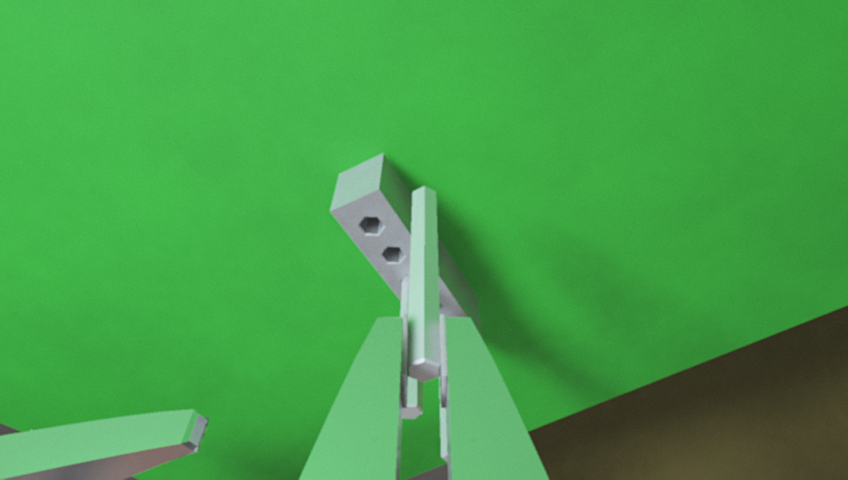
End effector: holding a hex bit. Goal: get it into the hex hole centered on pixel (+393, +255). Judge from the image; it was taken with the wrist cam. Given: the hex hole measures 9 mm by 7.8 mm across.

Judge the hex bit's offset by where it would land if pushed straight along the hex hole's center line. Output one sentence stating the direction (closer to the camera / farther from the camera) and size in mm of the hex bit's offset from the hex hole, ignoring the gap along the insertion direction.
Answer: The hex bit is 34.1 mm closer to the camera.
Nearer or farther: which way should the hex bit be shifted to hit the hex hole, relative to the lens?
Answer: Farther
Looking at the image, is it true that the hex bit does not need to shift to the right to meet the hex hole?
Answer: Yes
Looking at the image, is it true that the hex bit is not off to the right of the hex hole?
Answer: No
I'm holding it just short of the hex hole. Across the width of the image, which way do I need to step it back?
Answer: To the left.
